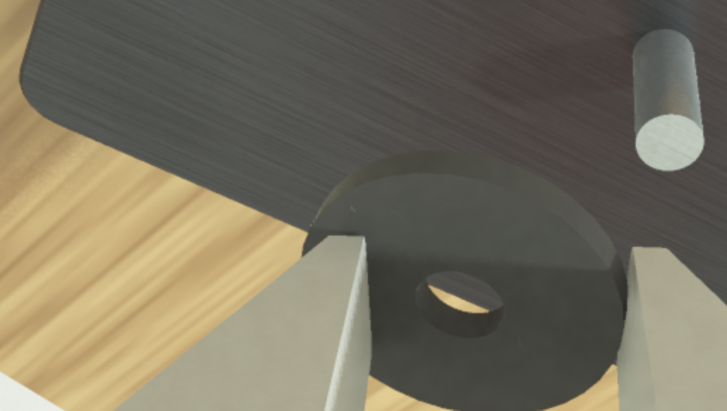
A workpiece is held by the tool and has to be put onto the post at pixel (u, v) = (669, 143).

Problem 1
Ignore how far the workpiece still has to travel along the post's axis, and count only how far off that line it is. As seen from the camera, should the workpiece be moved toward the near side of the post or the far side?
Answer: far
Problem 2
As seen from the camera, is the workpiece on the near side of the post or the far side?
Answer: near
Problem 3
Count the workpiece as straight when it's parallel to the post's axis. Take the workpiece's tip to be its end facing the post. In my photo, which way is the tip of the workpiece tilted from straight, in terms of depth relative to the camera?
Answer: Toward the camera
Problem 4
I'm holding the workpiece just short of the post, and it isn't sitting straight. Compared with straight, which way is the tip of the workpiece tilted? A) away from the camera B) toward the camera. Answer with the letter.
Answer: B
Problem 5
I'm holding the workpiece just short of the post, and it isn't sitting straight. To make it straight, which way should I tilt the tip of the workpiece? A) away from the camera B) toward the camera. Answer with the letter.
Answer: A
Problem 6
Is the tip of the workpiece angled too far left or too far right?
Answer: Too far right
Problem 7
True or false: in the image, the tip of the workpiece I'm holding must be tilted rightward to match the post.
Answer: False
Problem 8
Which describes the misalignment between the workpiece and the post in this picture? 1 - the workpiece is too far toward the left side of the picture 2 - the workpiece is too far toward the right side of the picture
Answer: 1
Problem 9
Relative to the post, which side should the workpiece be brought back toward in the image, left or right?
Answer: Right
